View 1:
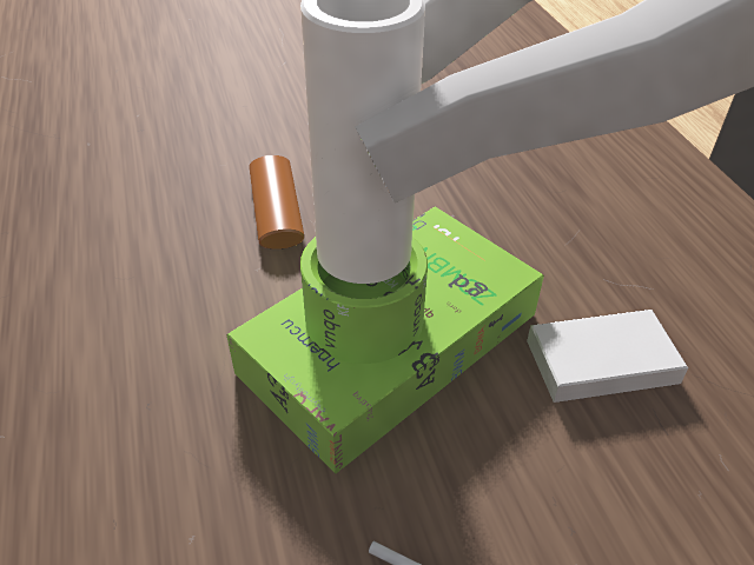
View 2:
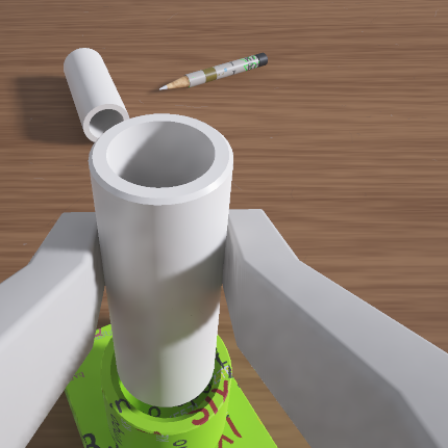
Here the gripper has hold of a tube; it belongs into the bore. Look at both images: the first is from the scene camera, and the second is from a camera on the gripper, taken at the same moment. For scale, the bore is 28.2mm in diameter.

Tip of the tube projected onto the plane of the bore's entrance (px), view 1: (364, 261)
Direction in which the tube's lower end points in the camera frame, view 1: [-0.01, 0.71, 0.70]
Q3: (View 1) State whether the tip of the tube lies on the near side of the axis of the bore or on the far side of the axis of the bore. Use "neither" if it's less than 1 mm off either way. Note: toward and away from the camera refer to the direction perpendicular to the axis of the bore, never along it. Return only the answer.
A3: neither
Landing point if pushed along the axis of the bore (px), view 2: (165, 365)
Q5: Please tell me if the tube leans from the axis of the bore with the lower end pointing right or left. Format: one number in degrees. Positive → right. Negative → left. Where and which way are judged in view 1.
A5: 0
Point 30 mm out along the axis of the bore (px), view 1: (363, 179)
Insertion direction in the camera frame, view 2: [0.02, 0.77, 0.63]
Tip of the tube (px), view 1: (364, 250)
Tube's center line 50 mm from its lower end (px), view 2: (162, 239)
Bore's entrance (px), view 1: (364, 260)
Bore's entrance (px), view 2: (165, 365)
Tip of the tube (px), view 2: (165, 358)
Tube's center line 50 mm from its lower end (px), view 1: (363, 100)
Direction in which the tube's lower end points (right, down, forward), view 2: [0.02, 0.77, 0.64]
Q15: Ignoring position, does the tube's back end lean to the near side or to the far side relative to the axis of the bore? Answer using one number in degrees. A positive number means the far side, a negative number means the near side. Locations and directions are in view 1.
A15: 0
